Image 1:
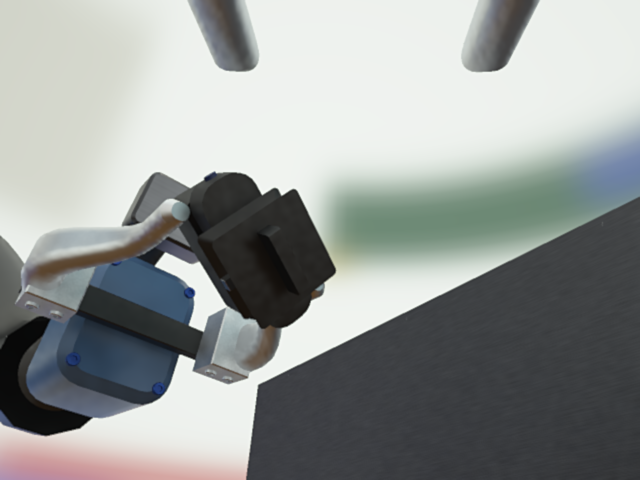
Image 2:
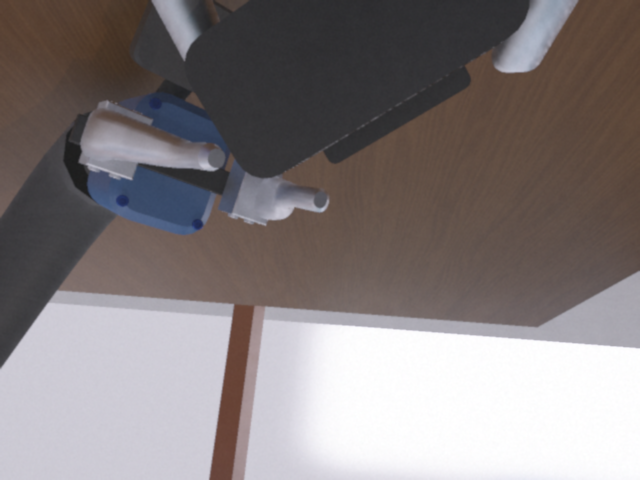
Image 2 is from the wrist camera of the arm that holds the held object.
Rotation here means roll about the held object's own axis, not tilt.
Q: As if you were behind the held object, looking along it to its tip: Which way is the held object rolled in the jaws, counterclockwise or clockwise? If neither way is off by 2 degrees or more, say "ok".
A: Counterclockwise
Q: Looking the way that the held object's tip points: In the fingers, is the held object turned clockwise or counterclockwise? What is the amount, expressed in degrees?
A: Counterclockwise, 31 degrees
